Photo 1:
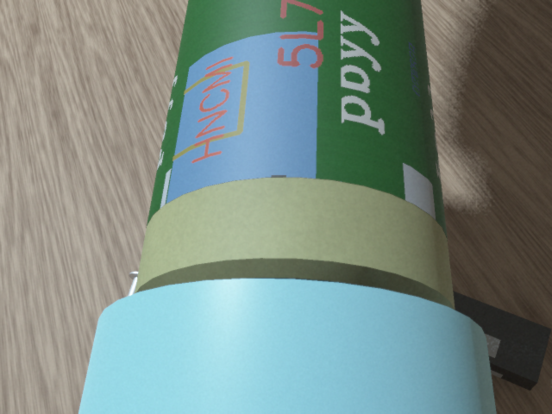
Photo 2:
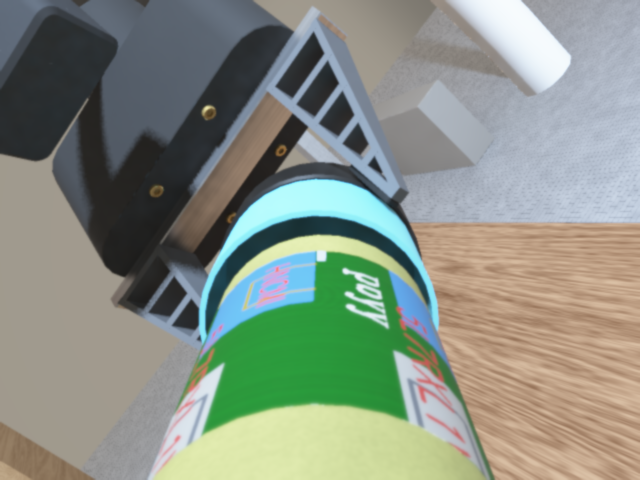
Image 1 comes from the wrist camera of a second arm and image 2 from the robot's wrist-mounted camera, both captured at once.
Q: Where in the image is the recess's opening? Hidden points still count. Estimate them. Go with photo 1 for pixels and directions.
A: (289, 345)
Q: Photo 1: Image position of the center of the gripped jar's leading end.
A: (291, 331)
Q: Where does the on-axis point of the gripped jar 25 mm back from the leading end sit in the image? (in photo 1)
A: (296, 207)
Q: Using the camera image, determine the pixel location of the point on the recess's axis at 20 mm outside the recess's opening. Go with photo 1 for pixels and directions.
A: (293, 239)
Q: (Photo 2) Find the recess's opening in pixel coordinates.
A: (318, 325)
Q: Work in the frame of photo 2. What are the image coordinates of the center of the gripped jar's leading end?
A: (322, 335)
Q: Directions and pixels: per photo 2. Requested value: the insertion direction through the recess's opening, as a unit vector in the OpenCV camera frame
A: [0.01, -0.29, 0.96]
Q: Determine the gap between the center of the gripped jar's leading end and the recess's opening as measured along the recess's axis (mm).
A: 3.0
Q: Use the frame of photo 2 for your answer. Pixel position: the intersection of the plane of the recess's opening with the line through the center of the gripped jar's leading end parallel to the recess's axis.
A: (323, 330)
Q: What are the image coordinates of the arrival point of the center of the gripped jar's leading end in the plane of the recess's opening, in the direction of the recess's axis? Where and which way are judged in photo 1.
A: (290, 348)
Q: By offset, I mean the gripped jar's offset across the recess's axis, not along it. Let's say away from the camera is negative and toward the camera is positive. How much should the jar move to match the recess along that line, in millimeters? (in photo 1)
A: +1.7 mm
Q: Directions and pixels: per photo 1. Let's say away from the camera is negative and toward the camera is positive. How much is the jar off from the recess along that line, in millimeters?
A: -1.7 mm
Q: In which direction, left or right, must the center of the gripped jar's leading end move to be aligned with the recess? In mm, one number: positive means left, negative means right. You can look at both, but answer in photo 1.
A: 0.3
